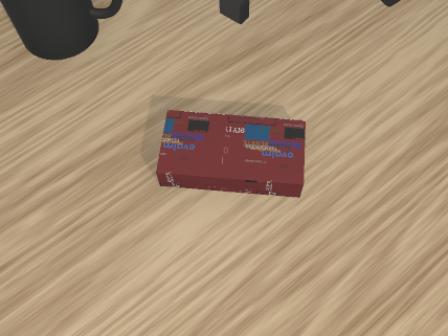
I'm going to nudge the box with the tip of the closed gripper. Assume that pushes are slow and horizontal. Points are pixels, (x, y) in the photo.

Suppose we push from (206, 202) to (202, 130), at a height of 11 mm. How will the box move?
It slides, and turns clockwise by about 45° (seen from above).
